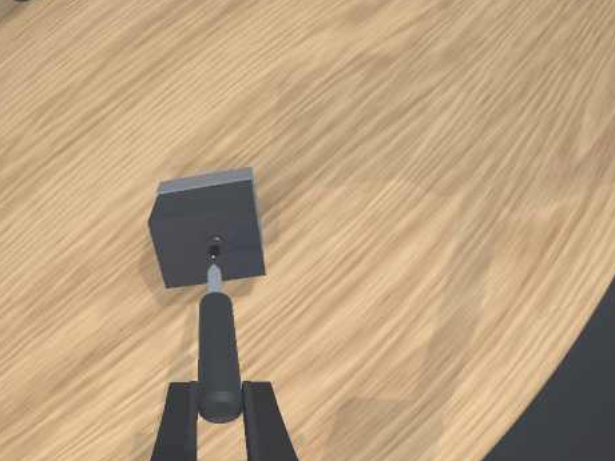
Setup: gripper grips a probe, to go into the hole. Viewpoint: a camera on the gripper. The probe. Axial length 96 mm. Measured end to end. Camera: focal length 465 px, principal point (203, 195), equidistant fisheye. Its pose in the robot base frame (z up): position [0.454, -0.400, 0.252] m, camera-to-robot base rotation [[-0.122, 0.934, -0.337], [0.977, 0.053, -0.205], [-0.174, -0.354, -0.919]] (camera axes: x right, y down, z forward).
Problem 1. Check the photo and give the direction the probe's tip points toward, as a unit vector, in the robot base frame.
[-0.59, -0.21, -0.78]
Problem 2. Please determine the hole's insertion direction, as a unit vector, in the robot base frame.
[-0.68, -0.16, -0.72]
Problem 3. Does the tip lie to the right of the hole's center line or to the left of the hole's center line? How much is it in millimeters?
0 mm
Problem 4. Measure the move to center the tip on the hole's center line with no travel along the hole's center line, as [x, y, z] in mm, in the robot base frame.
[0.0, -0.1, 0.0]
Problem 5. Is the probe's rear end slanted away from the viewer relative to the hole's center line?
No
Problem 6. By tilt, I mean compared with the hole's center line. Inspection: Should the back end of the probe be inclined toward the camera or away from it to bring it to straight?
The back end should be inclined 6.3° away from the camera.
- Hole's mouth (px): (214, 251)
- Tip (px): (213, 264)
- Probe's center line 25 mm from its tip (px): (215, 290)
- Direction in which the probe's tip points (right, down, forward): [0.00, -0.28, 0.96]
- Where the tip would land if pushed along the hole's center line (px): (214, 251)
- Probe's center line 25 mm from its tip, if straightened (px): (211, 296)
